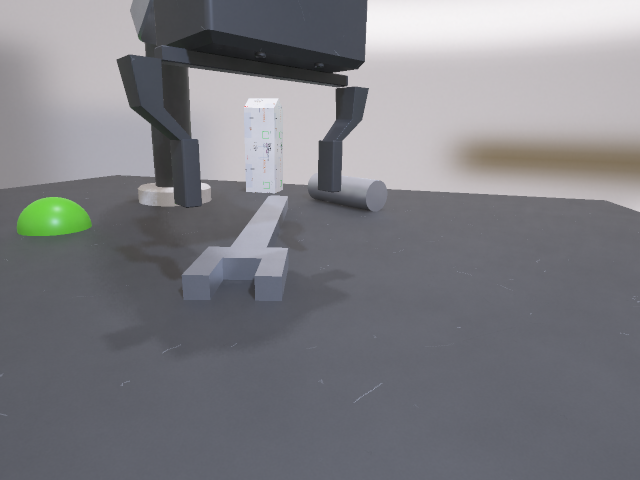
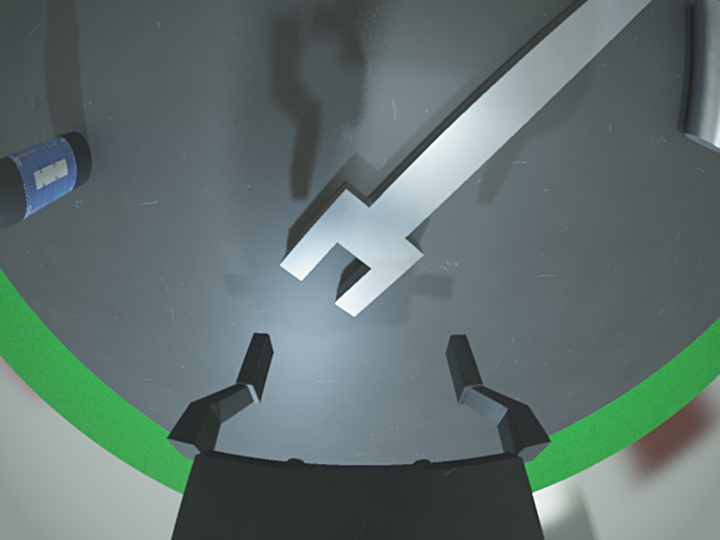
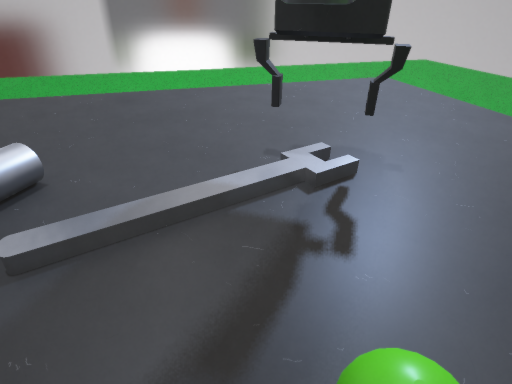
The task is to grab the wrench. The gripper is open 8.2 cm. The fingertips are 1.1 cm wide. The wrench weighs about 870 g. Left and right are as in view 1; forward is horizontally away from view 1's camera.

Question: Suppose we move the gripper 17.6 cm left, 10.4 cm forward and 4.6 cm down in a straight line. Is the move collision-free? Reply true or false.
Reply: true
